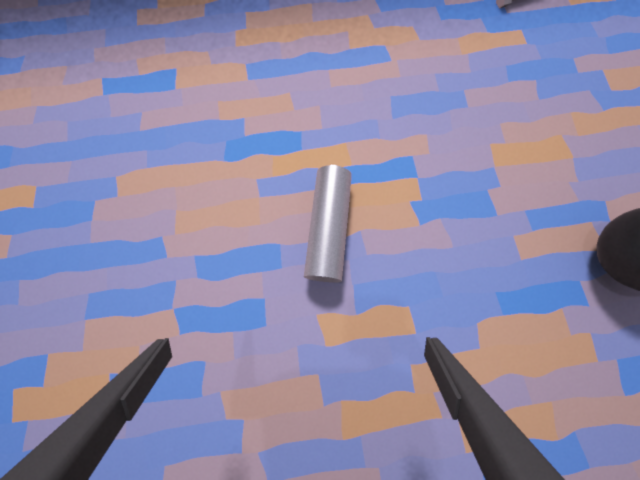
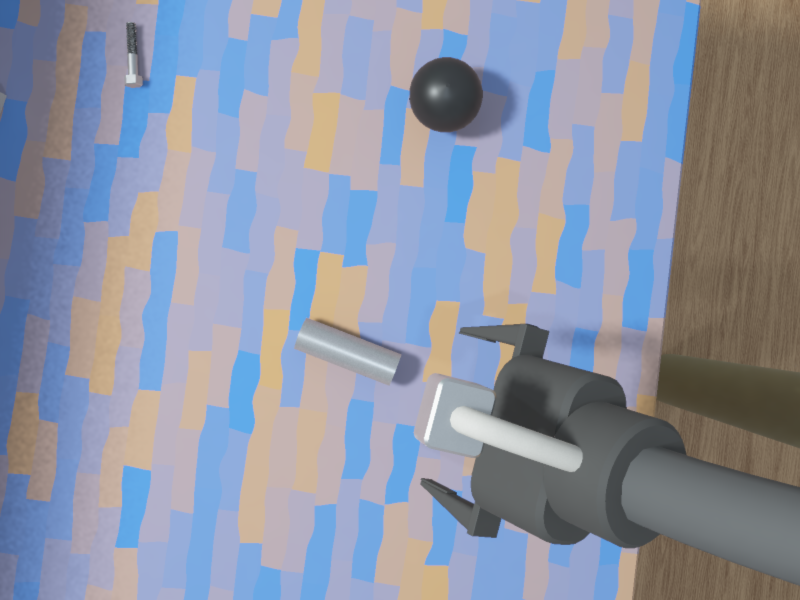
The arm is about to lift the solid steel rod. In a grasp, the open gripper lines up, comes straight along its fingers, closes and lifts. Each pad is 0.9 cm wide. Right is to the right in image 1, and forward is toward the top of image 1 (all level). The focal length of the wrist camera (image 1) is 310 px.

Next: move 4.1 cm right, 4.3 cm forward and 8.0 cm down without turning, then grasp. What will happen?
It's held firmly, and lifts cleanly.
